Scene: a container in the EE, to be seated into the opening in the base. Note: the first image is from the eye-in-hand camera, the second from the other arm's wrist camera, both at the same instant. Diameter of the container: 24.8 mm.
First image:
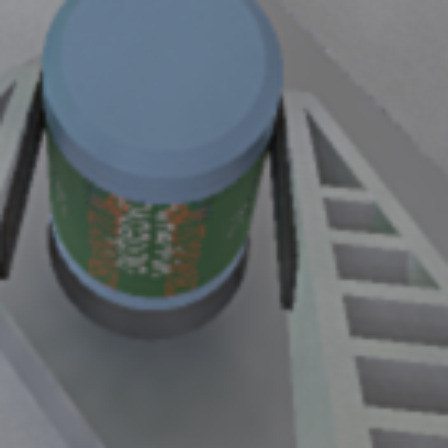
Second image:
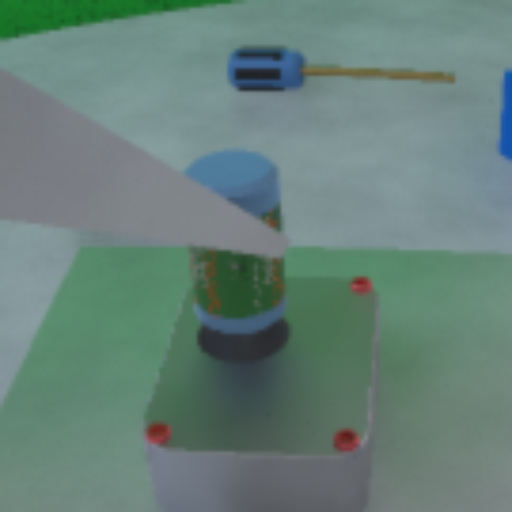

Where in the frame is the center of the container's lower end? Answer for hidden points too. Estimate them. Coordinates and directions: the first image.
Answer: (150, 215)

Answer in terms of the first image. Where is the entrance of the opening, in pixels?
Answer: (148, 236)

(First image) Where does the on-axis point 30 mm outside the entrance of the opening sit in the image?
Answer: (155, 142)

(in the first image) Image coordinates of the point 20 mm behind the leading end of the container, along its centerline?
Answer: (155, 150)

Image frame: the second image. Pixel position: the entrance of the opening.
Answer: (243, 333)

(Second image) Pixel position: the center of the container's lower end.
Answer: (241, 312)

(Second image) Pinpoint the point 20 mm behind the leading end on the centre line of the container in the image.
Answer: (236, 249)

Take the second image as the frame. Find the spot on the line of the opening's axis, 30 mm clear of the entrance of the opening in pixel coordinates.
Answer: (234, 241)

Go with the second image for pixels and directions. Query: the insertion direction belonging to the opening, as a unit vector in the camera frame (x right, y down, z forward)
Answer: [0.05, 0.72, 0.69]

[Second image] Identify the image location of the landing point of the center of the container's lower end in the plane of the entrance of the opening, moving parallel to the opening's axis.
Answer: (243, 333)

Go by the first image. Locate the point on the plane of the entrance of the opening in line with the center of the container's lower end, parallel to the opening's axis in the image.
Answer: (148, 236)

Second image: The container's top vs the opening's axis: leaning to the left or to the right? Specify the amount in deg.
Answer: 0°
